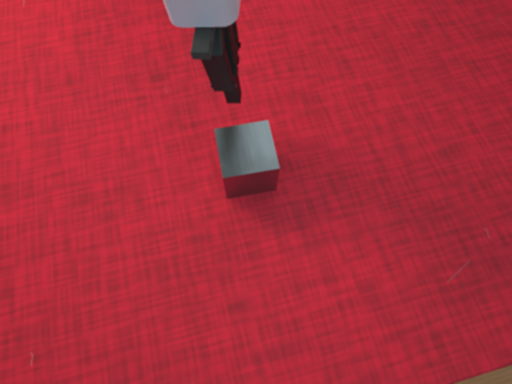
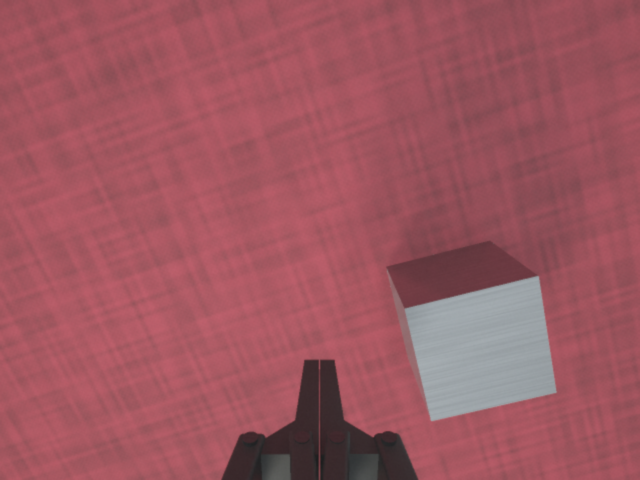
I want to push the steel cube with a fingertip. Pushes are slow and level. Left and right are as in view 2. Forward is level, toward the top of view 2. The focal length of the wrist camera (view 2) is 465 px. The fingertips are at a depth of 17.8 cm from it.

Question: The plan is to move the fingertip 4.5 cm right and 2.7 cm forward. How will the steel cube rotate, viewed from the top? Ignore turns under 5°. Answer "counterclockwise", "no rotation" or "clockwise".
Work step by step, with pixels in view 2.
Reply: The push goes from [319, 373] to [440, 308].
In view 2, it goes mostly right.
The center of mass is at [462, 323]. Projected to the push's height, it's at [471, 336].
The push's line passes above the center of mass.
Pushing right, above the center of mass, turns it clockwise.
Answer: clockwise

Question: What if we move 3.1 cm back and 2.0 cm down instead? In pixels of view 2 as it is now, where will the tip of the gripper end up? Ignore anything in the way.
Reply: [319, 412]

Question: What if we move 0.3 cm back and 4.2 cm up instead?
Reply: [319, 458]

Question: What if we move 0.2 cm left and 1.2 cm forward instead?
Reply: [314, 344]
